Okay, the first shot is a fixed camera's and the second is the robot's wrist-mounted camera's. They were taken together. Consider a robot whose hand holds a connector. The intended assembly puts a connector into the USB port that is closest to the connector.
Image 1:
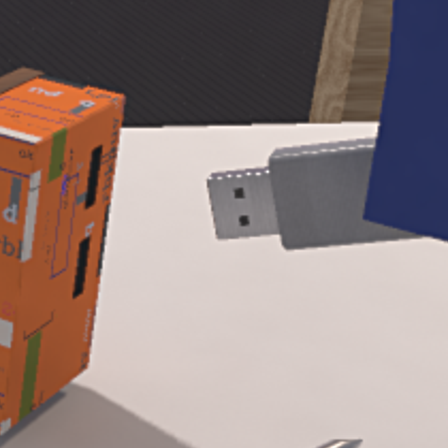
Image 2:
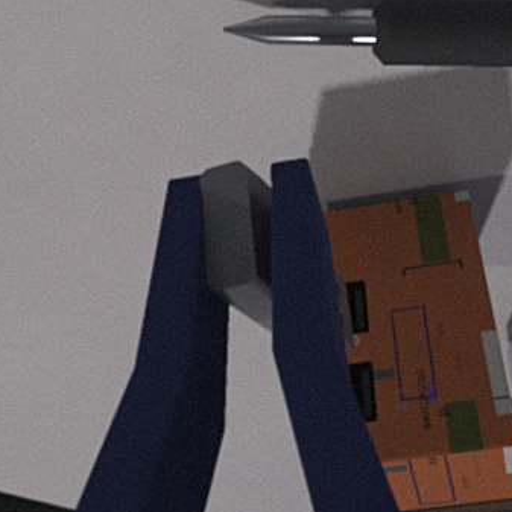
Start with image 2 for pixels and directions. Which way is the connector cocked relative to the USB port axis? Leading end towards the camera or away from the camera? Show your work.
Leading end at (337, 316)
30 mm back along its center line: (273, 262)
If it were straight, that would be at (302, 198)
The difference has a component of 43.1 px towards the camera
At about 5.04 px/mm, that's 43.1 / 5.04 = 8.6 mm
Its rear end leans asin(8.6 / 30) = 17° that way, so its leading end points away from the camera
Answer: away
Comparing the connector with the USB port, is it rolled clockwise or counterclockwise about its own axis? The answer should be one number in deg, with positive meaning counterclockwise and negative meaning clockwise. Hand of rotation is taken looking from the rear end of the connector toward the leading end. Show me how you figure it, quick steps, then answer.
Across its leading end, its midline runs from (325, 318) to (350, 313)
Matched to the USB port, that would run from (325, 318) to (350, 313)
So it's rolled about 0°
Answer: 0
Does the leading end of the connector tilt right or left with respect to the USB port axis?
right
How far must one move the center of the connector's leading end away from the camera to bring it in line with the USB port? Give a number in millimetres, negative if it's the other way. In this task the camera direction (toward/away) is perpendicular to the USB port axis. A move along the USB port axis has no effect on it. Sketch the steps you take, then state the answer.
Image 2: leading end at (337, 316), USB port at (361, 391)
Image 1: leading end at (213, 206), USB port at (93, 177)
Let g be the gap along the axis, d the offset away from image 2's camera, and s the offset to the right in image 2
s ≈ -0.2 mm
In image 2 it looks 12.7 mm out along the axis: 0.54 g + 0.84 d = 12.7
In image 1 it looks 22.8 mm out along the axis: 0.93 g + 0.2 d - 0.32 s = 22.8
Solving: g = 24.6 mm, d = -0.7 mm
Answer: 0.7
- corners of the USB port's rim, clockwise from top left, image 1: (91, 149), (103, 143), (95, 204), (83, 211)
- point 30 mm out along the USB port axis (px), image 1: (239, 218)
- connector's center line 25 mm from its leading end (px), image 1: (350, 192)
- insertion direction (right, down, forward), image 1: [-0.84, -0.26, 0.49]
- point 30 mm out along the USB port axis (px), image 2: (332, 292)
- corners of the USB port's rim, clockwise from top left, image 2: (345, 364), (372, 360), (377, 421), (349, 424)
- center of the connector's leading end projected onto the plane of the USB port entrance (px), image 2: (361, 396)
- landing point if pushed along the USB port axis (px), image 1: (94, 173)
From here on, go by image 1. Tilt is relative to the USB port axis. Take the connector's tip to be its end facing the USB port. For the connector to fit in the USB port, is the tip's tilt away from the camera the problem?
No
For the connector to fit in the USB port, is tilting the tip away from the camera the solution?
Yes
